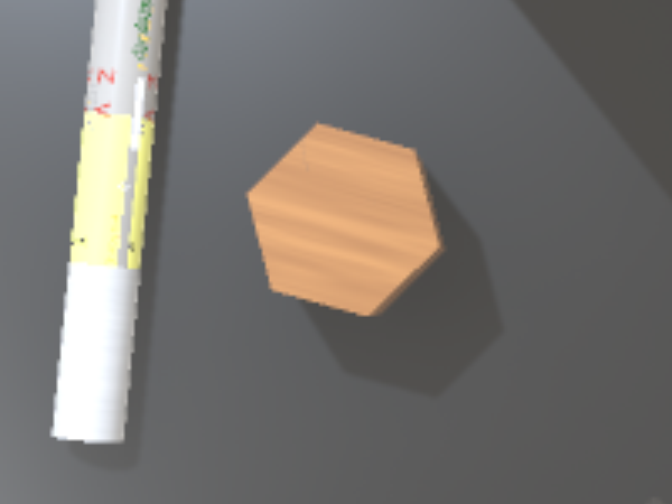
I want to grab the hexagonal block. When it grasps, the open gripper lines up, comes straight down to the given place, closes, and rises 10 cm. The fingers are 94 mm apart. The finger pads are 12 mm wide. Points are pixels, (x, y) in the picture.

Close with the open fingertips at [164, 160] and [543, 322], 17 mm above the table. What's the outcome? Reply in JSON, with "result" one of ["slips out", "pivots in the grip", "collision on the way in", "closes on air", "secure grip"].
{"result": "secure grip"}
